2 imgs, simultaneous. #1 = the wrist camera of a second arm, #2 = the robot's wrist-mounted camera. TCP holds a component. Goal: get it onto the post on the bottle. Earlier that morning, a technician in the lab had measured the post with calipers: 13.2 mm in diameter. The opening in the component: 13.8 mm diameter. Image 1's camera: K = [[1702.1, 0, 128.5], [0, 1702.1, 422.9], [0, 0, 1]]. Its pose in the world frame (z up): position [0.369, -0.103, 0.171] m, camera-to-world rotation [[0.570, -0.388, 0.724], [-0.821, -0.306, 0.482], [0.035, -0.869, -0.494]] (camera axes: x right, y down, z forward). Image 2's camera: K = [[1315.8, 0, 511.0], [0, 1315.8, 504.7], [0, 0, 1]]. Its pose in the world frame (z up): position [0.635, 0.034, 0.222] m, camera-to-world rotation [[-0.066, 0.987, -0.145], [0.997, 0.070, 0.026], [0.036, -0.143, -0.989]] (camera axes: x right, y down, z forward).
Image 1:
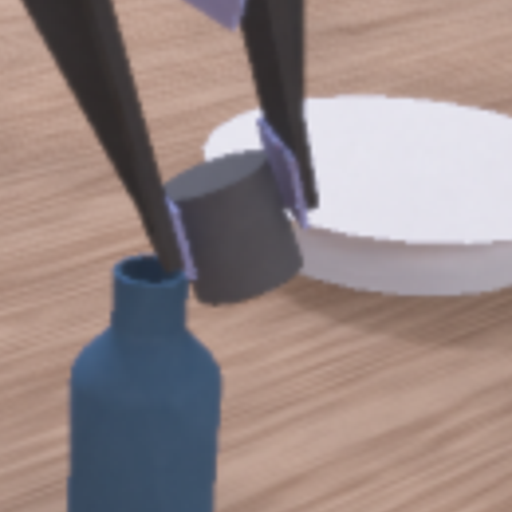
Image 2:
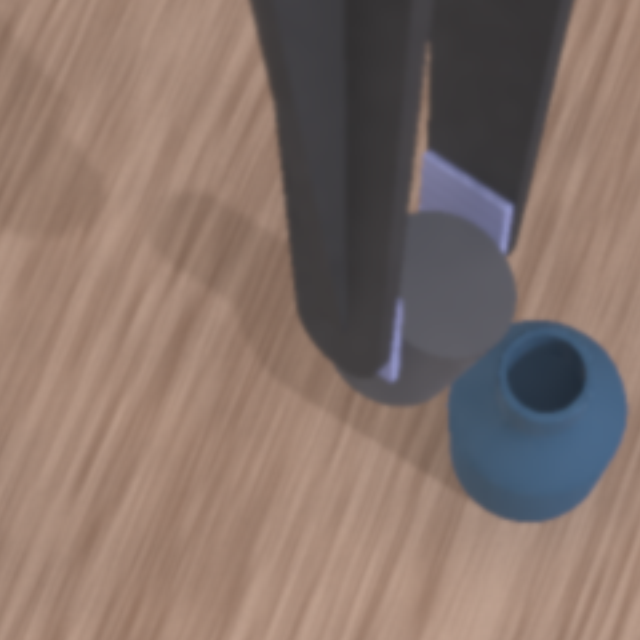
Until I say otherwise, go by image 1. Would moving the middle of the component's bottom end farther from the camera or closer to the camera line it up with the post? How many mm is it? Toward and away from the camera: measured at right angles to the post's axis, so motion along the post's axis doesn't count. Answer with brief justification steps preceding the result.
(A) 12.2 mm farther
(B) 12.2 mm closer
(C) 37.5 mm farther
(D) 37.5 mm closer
Image 1: bottom at [250, 280], post at [151, 269]
Image 2: bottom at [392, 339], post at [546, 374]
Let g be the gap along the axis, d the offset away from image 1's camera, and s the offset to the right in image 1
s ≈ 16.5 mm
In image 1 it looks -1.0 mm out along the axis: 0.91 g + 0.41 d - 0.01 s = -1.0
In image 2 it looks -0.6 mm out along the axis: 0.25 g - 0.72 d - 0.64 s = -0.6
Solving: g = 4.6 mm, d = -12.2 mm
Final answer: A
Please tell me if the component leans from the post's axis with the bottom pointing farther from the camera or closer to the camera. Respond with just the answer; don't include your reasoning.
Closer
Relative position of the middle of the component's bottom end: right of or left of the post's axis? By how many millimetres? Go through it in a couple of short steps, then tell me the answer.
Bottom at [250, 280], post at [151, 269]
Gap along the axis ≈ 4.7 mm
Pushed straight on, it lands at [248, 306]
Its miss has a component of 98.9 px right
Scale that way ≈ 5.98 px/mm
Offset = 98.9 / 5.98 = 16.5 mm
Final answer: Right, 16.5 mm
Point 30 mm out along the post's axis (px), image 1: [158, 100]
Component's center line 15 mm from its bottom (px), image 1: [219, 196]
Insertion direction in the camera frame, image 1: [-0.03, 0.87, 0.49]
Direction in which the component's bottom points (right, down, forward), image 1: [0.35, 0.86, 0.38]
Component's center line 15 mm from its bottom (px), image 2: [433, 295]
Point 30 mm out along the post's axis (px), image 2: [563, 308]
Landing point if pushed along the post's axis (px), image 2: [394, 349]
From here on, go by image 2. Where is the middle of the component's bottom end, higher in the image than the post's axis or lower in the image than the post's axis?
Higher
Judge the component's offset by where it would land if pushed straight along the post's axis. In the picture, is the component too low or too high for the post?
It's too high in the picture.
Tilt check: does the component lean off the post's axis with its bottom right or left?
Left
